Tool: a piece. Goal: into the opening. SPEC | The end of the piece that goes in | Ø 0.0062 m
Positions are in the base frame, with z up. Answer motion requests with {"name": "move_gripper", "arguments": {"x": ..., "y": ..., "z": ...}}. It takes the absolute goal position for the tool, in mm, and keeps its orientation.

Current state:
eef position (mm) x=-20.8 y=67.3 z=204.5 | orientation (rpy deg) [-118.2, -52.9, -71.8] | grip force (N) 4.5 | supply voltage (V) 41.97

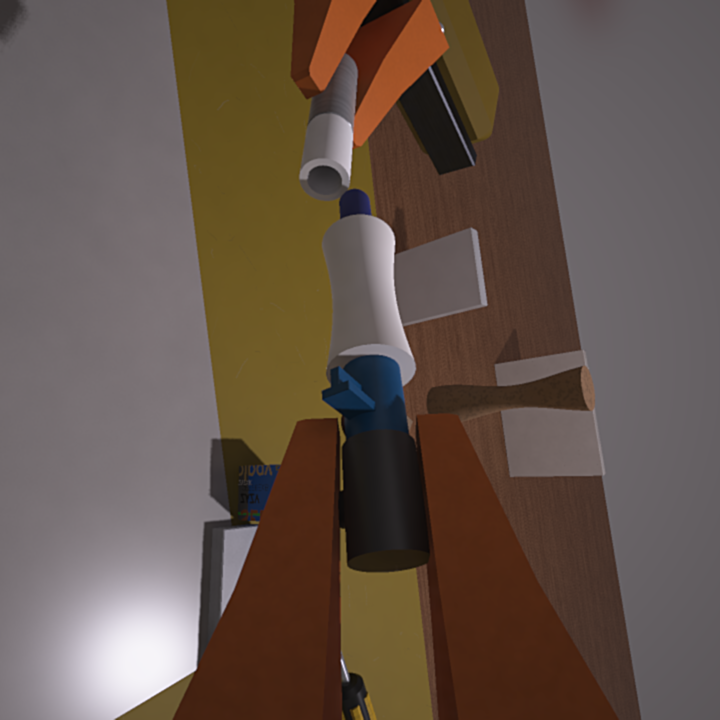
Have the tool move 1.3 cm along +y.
{"name": "move_gripper", "arguments": {"x": -20.8, "y": 80.3, "z": 204.5}}
